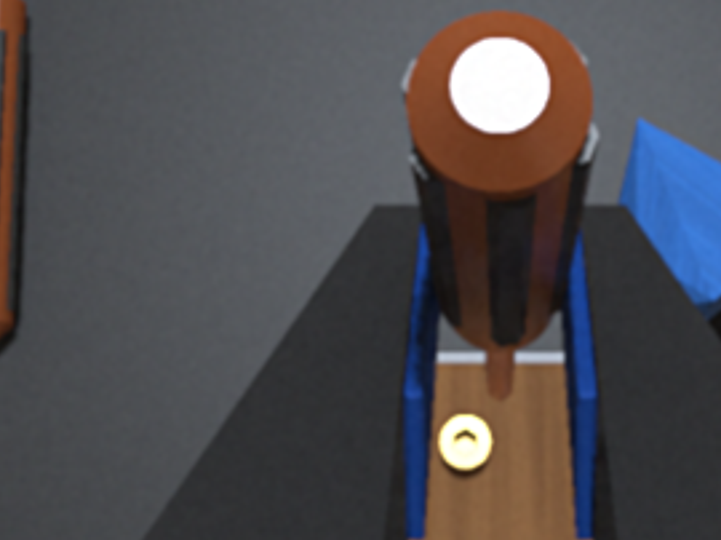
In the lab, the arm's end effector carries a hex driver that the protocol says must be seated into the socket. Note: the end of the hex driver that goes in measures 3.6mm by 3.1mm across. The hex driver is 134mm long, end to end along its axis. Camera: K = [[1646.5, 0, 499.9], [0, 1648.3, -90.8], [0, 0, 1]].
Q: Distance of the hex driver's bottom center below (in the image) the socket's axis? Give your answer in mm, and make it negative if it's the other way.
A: -1

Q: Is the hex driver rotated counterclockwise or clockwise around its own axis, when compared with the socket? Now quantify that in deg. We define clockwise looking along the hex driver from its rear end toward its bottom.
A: Hard to tell from this view: probably between 24° clockwise and 5° counterclockwise. A closer look or another angle would help.
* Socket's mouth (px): (465, 441)
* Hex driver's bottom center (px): (500, 388)
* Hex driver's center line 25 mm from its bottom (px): (499, 360)
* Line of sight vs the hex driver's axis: 7°
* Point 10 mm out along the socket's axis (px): (464, 435)
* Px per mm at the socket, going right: 6.0
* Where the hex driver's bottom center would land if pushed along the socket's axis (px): (500, 438)
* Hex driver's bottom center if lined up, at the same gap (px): (455, 392)
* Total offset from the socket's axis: 6 mm
